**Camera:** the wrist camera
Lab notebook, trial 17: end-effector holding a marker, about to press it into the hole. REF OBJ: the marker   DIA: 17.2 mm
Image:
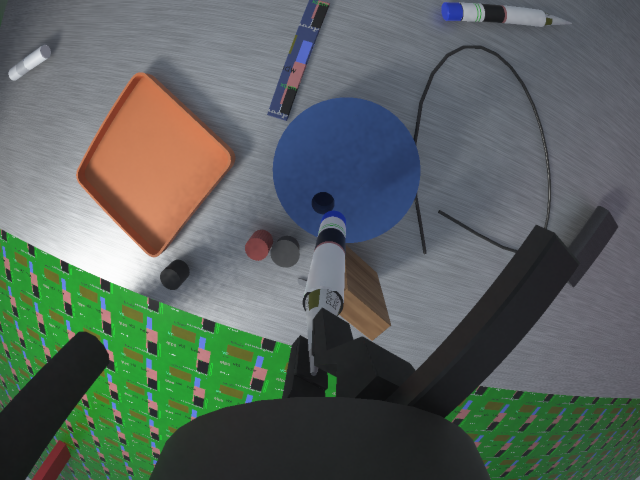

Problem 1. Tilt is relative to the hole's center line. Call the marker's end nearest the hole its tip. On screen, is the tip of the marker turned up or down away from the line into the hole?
up
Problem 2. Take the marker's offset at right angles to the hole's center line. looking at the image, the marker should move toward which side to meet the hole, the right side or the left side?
the left side
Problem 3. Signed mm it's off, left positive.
-8.3 mm
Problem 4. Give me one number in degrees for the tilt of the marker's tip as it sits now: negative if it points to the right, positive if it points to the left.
-2°
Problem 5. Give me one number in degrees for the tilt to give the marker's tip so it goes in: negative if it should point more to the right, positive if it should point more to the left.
+2°
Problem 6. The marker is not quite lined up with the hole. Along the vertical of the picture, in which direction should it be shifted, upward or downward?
Upward
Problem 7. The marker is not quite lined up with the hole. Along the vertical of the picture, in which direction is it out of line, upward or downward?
Downward
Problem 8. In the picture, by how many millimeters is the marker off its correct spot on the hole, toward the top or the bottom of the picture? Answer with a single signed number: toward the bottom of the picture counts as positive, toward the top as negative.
+7.1 mm
